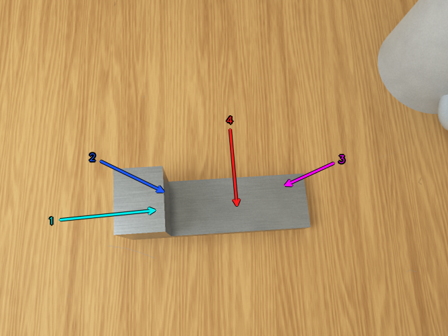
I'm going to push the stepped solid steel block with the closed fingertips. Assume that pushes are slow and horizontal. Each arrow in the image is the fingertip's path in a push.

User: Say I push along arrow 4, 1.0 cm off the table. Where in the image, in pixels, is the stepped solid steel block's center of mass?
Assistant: [190, 206]

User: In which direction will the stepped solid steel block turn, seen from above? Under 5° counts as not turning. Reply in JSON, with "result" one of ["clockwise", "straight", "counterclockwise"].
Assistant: {"result": "clockwise"}
